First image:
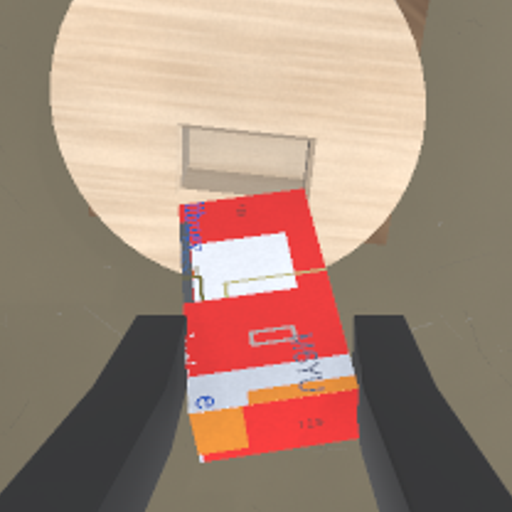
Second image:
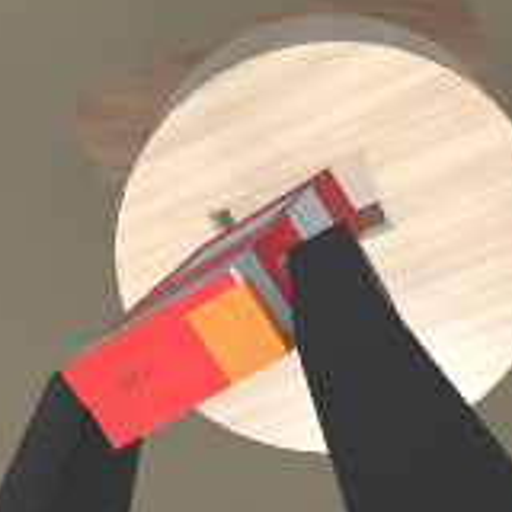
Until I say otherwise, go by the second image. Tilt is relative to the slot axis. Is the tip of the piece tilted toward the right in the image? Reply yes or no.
yes
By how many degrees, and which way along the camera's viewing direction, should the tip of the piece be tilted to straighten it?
5° toward the camera
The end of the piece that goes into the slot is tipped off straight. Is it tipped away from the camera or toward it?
away
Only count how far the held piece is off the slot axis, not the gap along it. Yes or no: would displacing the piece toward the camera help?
No
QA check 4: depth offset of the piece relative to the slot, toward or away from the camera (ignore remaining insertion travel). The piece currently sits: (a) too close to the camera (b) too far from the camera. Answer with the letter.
a
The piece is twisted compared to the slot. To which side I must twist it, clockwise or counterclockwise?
Clockwise
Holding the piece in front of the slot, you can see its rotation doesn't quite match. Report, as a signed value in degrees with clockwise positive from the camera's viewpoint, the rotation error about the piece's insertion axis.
-10 degrees
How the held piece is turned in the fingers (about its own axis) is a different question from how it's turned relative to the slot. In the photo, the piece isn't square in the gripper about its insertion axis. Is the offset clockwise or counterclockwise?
Counterclockwise
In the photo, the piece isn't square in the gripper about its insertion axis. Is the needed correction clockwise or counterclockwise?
Clockwise
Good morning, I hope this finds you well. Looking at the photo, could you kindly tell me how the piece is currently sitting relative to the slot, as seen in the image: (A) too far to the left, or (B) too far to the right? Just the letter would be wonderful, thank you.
A
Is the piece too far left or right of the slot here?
left
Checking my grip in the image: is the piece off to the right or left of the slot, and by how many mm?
Left, 3.2 mm
